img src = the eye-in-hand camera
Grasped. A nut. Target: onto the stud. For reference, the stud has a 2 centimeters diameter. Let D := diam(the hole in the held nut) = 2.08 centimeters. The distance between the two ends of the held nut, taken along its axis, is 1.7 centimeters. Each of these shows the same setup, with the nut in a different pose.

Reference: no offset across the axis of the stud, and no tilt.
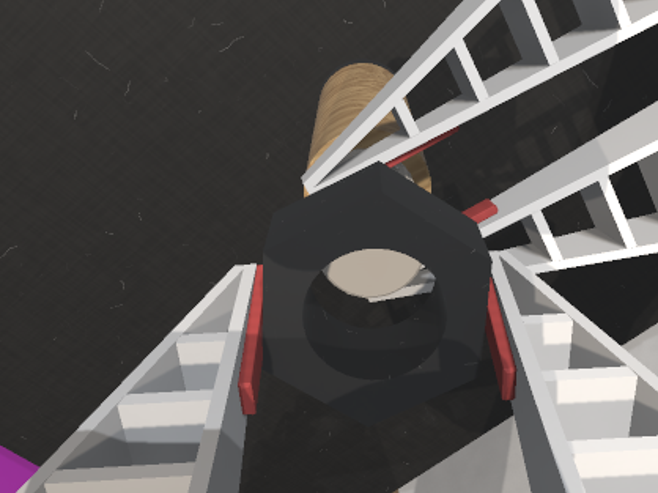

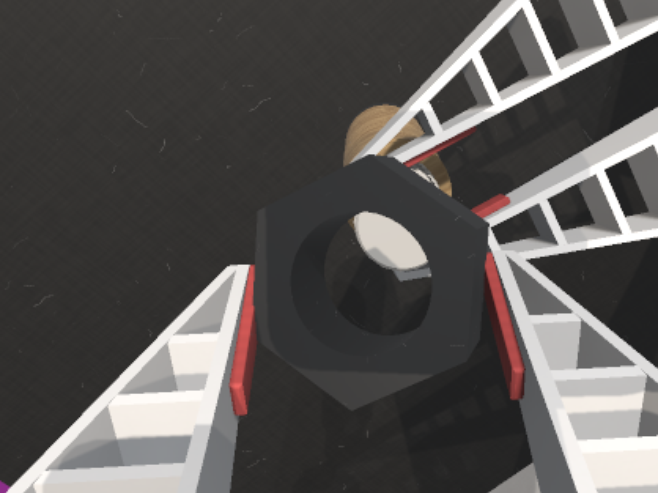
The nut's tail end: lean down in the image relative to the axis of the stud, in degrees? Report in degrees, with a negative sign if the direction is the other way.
-10

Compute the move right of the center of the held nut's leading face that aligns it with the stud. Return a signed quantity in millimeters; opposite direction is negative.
+4.6

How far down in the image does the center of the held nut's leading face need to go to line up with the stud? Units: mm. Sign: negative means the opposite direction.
+0.6

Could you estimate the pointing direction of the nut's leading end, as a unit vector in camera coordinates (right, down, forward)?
[0.23, -0.09, 0.97]

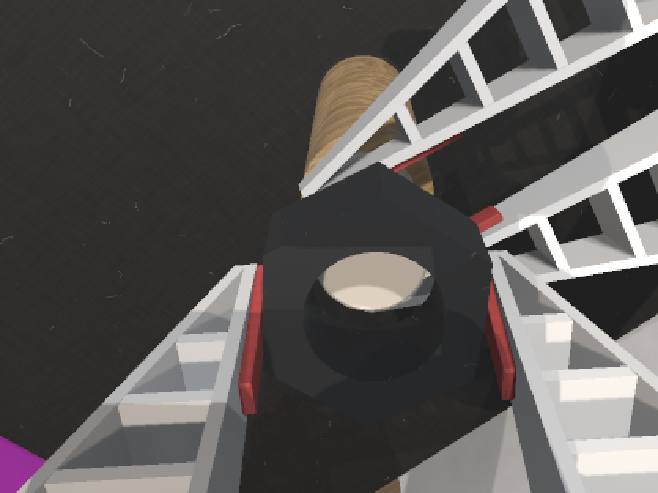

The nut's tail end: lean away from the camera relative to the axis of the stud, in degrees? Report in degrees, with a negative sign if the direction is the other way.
0

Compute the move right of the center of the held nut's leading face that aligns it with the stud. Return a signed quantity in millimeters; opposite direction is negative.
0.0

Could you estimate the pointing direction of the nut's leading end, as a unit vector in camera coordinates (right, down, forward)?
[-0.04, -0.39, 0.92]

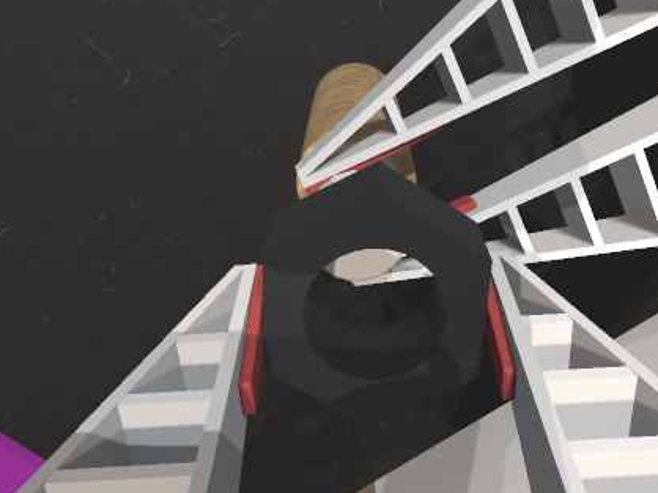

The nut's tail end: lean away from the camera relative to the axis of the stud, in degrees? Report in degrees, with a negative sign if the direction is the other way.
0

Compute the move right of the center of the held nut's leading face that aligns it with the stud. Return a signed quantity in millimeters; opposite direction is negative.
-2.4

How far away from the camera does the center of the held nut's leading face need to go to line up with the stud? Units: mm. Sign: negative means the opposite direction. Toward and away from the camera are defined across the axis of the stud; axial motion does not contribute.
+1.8

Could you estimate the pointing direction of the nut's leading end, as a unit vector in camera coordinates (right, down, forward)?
[-0.03, -0.37, 0.93]

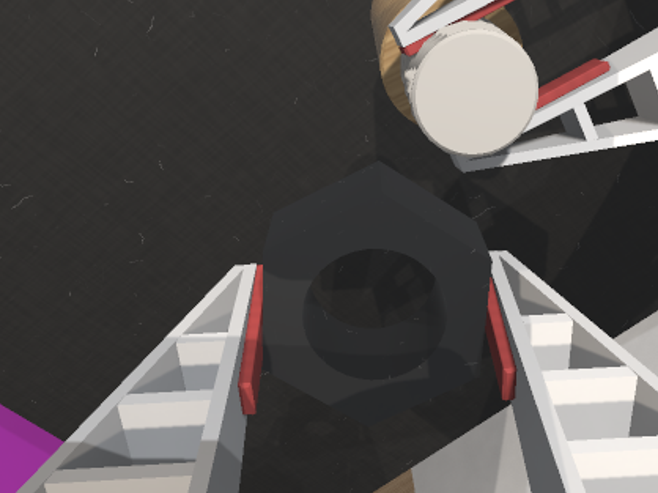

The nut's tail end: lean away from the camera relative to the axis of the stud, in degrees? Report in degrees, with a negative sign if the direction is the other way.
0

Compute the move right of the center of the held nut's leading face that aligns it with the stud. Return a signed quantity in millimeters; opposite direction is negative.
+22.4

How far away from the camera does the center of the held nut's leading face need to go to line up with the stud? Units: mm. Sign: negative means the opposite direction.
-23.2

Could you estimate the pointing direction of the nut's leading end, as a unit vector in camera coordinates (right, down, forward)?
[-0.03, -0.37, 0.93]

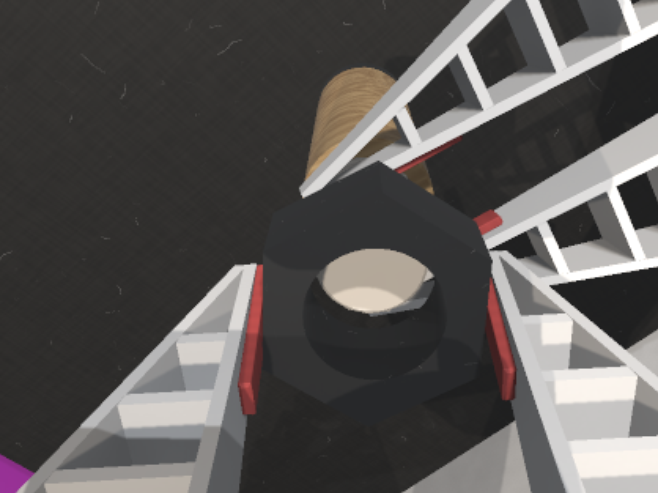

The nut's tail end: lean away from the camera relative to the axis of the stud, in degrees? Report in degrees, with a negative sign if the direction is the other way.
0

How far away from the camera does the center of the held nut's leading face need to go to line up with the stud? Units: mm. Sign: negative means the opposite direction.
+0.3

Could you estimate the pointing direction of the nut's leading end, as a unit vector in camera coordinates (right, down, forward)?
[-0.03, -0.37, 0.93]

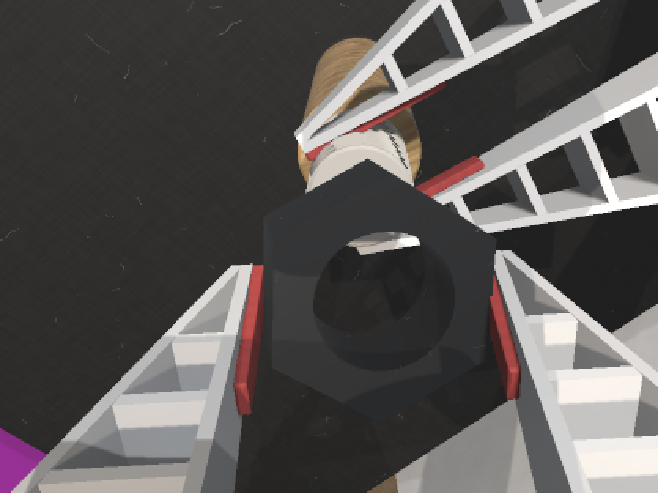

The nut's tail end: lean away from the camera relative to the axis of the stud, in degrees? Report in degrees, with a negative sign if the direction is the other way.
-7

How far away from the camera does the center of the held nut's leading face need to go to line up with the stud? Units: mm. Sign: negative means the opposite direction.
-6.6

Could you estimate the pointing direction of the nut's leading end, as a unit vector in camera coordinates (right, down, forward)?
[-0.21, -0.24, 0.95]
